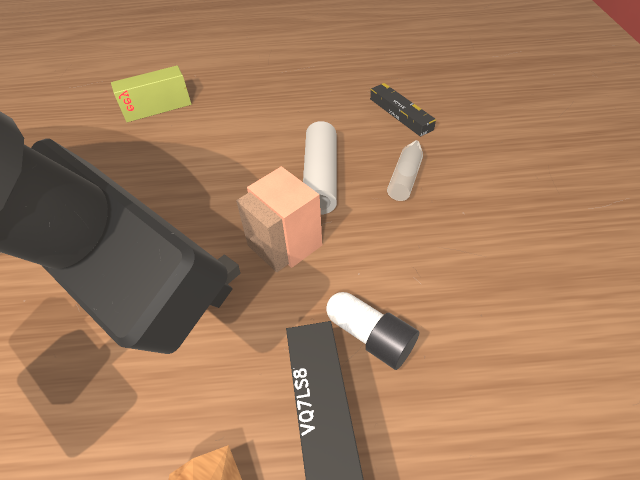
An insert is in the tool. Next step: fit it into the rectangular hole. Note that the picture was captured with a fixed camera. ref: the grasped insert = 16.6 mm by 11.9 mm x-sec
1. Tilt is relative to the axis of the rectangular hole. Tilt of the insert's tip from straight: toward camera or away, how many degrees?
Away, 6°
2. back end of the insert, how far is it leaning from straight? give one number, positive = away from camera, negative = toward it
-6°
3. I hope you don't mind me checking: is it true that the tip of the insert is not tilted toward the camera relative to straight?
Yes
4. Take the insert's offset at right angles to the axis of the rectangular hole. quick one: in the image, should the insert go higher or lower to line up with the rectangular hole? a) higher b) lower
a
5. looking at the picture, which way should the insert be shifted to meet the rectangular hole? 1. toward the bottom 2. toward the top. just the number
2
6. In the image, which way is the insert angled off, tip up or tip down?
Tip up
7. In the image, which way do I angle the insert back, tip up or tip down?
Tip down
